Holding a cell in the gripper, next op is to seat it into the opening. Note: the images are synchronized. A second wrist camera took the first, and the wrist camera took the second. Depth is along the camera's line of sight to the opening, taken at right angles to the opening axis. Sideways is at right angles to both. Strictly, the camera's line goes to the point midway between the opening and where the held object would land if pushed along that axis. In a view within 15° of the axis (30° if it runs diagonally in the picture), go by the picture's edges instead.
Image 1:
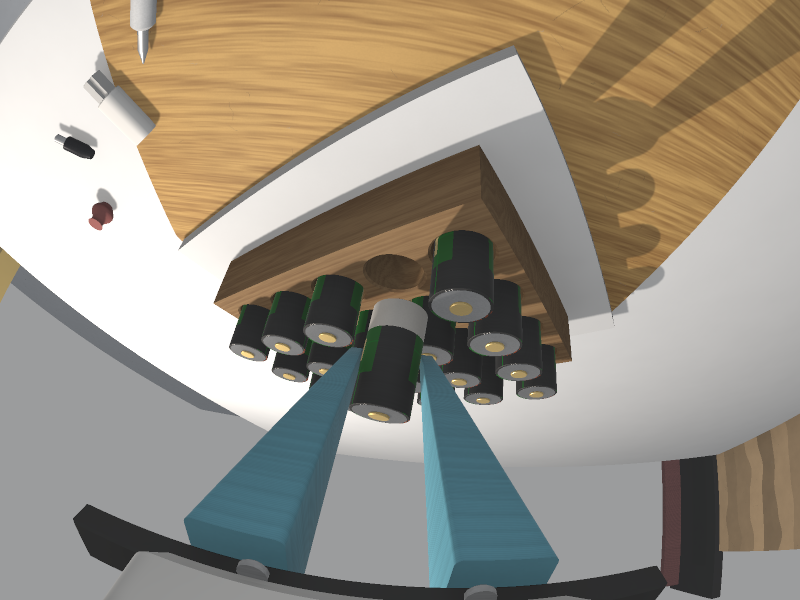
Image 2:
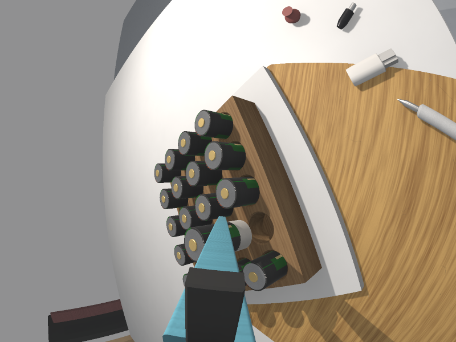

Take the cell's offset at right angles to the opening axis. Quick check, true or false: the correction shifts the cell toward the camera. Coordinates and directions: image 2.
True

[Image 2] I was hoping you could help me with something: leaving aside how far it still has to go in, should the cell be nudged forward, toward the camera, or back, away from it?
forward

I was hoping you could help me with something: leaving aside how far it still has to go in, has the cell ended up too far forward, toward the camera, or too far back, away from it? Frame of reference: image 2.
back

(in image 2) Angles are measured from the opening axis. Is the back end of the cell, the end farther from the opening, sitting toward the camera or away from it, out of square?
Toward the camera

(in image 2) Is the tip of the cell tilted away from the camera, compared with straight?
Yes

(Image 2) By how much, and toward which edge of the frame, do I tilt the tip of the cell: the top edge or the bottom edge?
2° toward the top edge

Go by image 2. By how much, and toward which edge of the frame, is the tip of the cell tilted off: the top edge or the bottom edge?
2° toward the bottom edge

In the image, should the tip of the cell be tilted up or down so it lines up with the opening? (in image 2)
up
